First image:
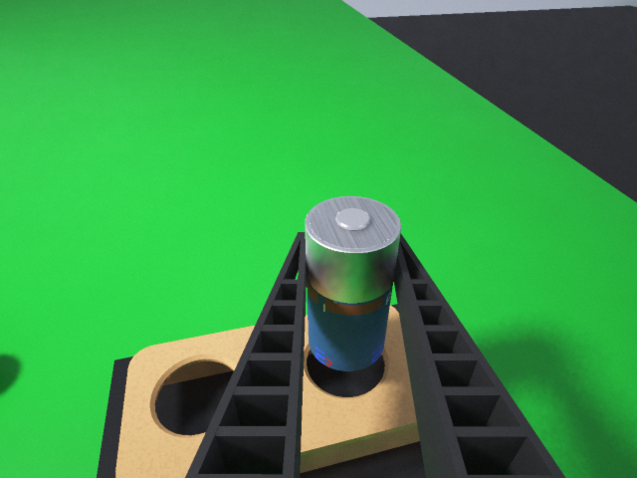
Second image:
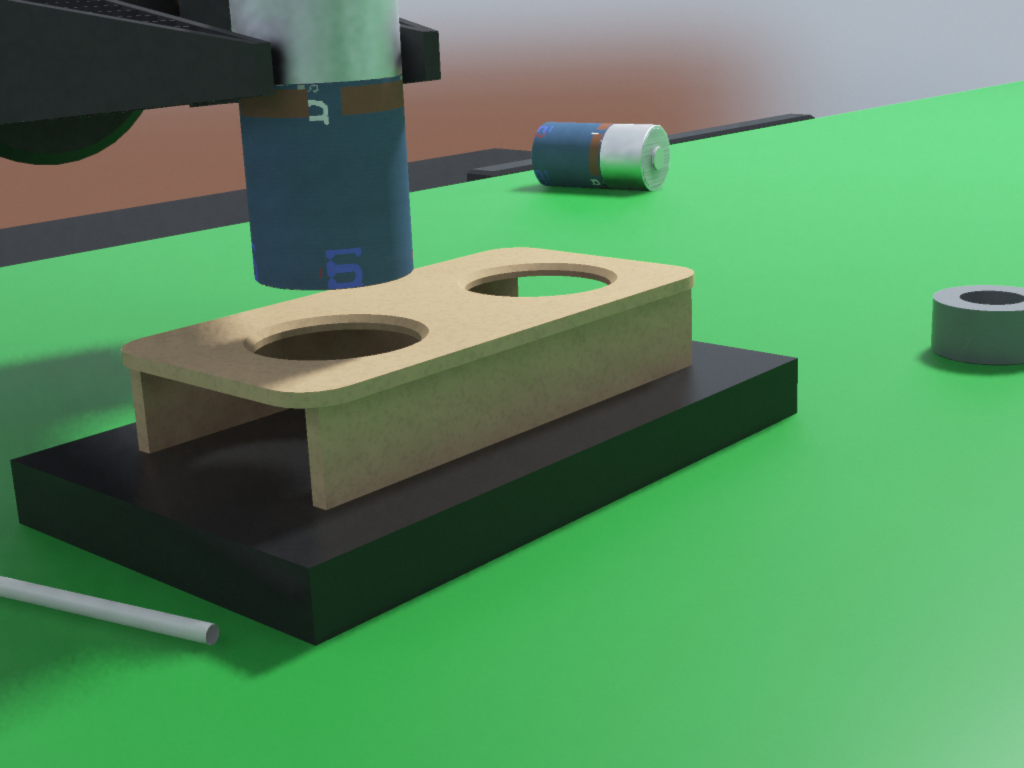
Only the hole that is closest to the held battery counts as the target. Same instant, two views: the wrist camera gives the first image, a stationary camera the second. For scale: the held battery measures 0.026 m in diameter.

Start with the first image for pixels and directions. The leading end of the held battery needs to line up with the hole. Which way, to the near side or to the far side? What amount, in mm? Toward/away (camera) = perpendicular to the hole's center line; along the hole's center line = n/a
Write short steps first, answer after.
The first image: bottom at [346, 339], hole at [345, 359]
The second image: bottom at [334, 274], hole at [336, 335]
Let g be the gap along the axis, d the offset away from the first image's camera, and s the offset to the right in the first image
s ≈ -0.2 mm
In the first image it looks 6.7 mm out along the axis: 0.59 g + 0.81 d = 6.7
In the second image it looks 10.0 mm out along the axis: 0.97 g - 0.23 d - 0.09 s = 10.0
Solving: g = 10.4 mm, d = 0.7 mm
Final answer: 0.7 mm to the near side
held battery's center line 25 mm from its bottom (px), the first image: [349, 287]
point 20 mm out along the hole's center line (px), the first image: [347, 322]
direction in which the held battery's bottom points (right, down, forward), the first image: [0.00, 0.79, 0.62]
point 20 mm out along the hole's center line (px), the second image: [327, 216]
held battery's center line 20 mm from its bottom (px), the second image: [325, 152]
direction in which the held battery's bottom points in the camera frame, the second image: [0.04, 0.96, 0.28]
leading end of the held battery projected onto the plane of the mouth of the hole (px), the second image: [339, 336]
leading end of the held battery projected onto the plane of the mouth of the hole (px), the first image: [345, 357]
